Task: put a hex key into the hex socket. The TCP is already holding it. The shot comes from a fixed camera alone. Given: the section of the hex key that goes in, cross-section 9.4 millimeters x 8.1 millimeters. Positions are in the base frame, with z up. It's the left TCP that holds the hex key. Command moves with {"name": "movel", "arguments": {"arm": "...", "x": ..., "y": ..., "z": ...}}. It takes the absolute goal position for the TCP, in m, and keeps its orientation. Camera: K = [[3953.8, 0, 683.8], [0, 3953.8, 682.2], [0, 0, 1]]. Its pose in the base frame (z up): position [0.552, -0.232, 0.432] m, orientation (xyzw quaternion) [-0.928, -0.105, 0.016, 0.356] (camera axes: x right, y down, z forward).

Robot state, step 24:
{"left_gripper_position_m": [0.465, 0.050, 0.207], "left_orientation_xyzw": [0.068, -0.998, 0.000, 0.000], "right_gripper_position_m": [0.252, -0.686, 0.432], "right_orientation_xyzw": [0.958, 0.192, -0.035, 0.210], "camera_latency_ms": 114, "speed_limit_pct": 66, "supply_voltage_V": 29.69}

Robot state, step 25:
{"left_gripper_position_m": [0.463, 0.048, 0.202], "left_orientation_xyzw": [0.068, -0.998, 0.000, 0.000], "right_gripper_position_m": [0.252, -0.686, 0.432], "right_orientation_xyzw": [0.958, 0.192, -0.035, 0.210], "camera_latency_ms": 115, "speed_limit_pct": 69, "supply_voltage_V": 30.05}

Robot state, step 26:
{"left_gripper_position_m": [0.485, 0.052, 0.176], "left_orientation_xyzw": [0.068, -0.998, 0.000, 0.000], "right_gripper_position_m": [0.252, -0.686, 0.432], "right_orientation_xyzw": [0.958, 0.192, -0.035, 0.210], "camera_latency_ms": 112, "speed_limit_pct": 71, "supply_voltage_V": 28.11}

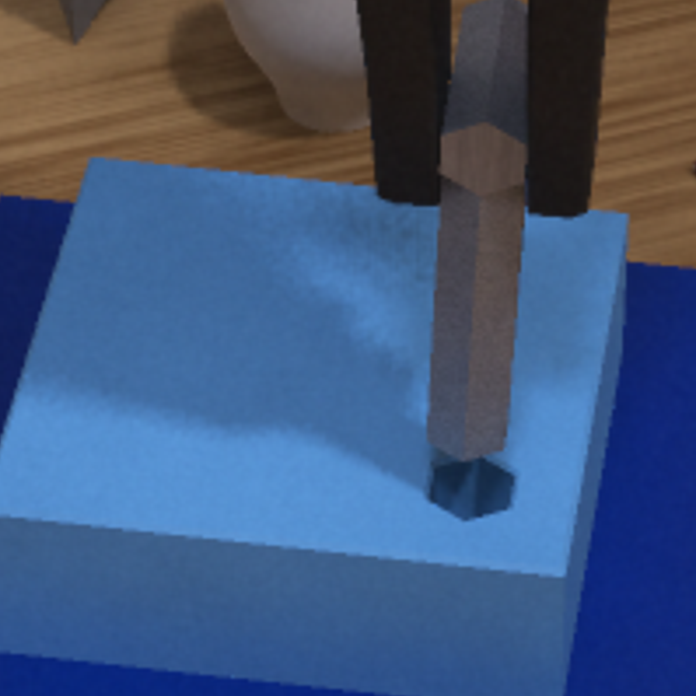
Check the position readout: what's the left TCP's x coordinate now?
0.485

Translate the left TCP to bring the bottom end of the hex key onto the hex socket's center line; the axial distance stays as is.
{"name": "movel", "arguments": {"arm": "left", "x": 0.486, "y": 0.051, "z": 0.176}}

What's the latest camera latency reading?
112 ms

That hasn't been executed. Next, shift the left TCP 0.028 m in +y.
{"name": "movel", "arguments": {"arm": "left", "x": 0.485, "y": 0.080, "z": 0.176}}
